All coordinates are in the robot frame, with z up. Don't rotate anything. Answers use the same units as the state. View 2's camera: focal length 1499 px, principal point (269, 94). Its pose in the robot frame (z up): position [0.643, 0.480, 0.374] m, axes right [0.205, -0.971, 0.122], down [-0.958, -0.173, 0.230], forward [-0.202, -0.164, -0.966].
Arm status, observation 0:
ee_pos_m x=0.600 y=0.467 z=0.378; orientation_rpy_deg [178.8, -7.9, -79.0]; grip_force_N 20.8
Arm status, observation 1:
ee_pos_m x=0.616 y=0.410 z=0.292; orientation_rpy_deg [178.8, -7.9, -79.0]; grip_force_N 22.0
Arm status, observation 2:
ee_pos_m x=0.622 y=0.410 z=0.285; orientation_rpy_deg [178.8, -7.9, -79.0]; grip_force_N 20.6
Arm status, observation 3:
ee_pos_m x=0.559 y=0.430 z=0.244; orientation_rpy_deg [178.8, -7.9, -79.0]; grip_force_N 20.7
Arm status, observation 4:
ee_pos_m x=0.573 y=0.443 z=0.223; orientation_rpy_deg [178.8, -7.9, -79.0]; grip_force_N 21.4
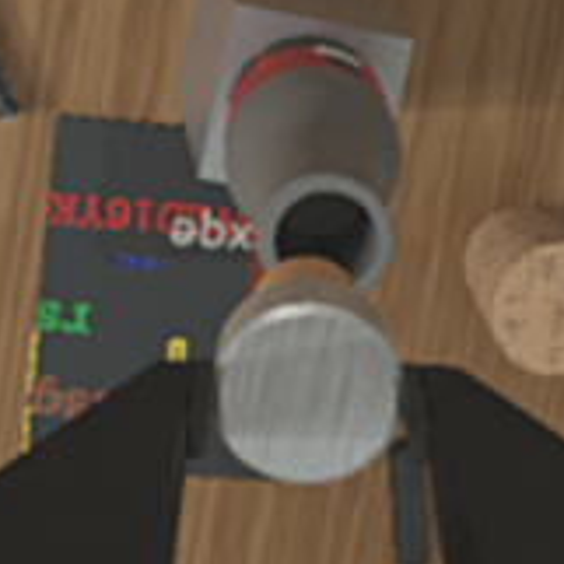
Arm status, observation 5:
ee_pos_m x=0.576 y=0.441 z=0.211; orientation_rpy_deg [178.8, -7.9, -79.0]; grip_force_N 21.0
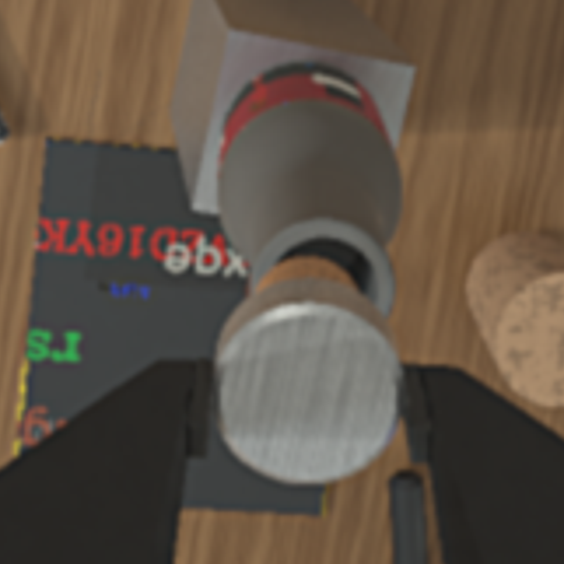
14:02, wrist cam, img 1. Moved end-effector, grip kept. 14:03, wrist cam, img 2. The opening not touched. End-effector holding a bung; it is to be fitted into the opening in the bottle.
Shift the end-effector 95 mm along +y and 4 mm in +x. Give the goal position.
x=0.580 y=0.536 z=0.211
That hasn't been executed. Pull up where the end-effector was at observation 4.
x=0.573 y=0.443 z=0.223
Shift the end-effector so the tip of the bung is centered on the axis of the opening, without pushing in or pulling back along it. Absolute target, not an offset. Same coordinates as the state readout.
x=0.573 y=0.437 z=0.211
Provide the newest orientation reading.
[178.8, -7.9, -79.0]
